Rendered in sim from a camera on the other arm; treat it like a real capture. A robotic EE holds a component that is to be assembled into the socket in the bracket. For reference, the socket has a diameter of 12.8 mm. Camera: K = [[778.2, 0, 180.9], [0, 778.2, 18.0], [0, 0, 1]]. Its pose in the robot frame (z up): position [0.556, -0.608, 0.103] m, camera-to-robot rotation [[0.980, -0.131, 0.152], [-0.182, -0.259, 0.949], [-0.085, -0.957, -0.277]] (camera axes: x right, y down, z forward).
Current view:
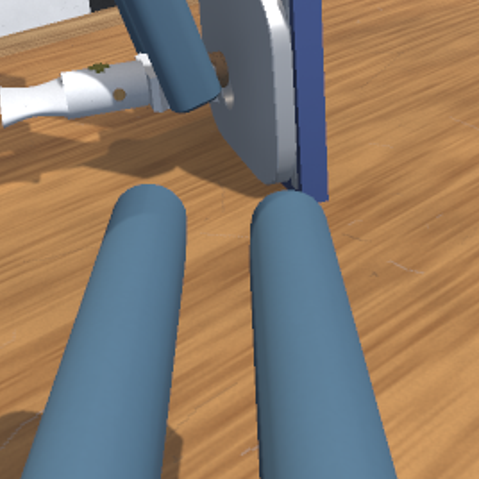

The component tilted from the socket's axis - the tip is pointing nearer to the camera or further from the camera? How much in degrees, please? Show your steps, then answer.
If it were straight, the component would be seen about 73° from end-on
It's seen about 76° from end-on
Its rear end leans 76 - 73 = 3° further from the camera, so its tip points nearer to the camera
Final answer: 3° nearer
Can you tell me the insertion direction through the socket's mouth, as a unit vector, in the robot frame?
[1.00, 0.10, 0.00]
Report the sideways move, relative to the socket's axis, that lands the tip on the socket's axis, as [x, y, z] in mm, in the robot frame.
[-0.1, 1.0, -8.3]
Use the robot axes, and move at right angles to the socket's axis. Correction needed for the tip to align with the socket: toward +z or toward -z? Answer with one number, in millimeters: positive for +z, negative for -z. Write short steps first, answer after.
Move toward the bottom of the picture ≈ 7.4 mm, along [0.04, -0.37, -0.93]
Move further from the camera ≈ 4.0 mm, along [-0.09, 0.92, -0.37]
z: 7.4 × -0.93 + 4.0 × -0.37 = -8.4 mm
Final answer: -8.4
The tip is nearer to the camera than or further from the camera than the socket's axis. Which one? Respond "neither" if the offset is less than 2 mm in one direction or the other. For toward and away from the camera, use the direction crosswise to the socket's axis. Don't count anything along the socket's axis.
Nearer
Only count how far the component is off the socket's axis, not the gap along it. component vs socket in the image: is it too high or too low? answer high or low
high
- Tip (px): [223, 69]
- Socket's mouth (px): [226, 90]
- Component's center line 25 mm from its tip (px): [152, 81]
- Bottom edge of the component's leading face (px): [226, 86]
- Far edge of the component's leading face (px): [219, 70]
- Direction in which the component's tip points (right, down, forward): [0.97, -0.15, 0.21]
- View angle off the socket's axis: 73°
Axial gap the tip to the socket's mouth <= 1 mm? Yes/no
Yes
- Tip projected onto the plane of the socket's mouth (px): [225, 68]
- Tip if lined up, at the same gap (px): [224, 90]
